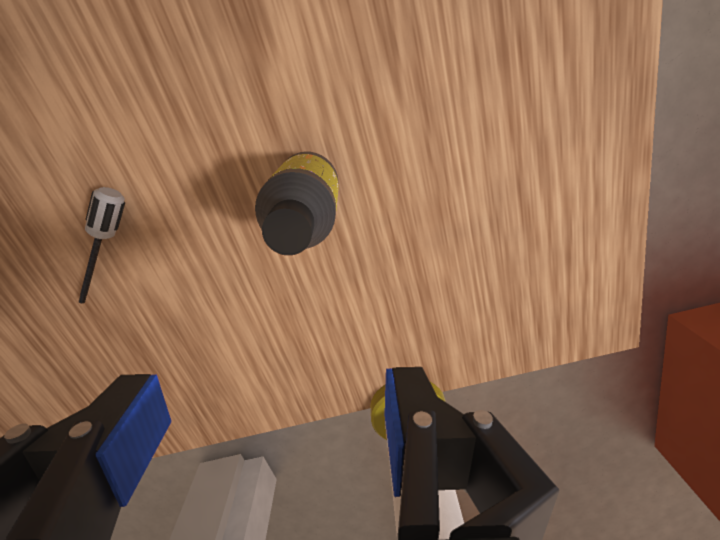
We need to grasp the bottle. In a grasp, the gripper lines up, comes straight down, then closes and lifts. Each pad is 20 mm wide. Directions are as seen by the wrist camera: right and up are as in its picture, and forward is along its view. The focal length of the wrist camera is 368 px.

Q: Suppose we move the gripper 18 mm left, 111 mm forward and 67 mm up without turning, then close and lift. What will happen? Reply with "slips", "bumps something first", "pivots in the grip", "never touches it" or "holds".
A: holds

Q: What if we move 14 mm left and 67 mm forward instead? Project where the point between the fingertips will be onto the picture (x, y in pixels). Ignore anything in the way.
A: [278, 349]

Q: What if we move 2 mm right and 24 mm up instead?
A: [282, 319]

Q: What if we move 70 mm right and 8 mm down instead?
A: [497, 420]

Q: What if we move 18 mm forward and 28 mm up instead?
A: [287, 300]

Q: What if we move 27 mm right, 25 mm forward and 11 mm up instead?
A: [360, 343]

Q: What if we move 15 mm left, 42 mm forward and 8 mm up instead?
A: [262, 342]

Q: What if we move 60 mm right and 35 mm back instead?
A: [511, 449]

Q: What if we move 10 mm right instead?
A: [307, 395]
